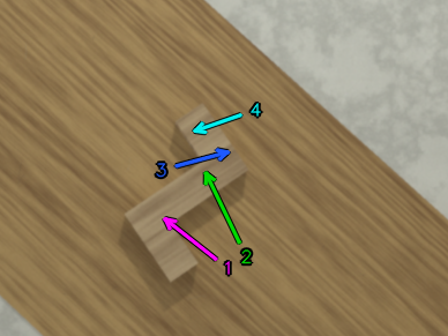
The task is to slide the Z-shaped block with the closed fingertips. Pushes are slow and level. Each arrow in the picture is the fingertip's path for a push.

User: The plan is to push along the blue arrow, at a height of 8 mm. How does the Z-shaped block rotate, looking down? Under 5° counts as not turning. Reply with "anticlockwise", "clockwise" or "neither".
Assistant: clockwise
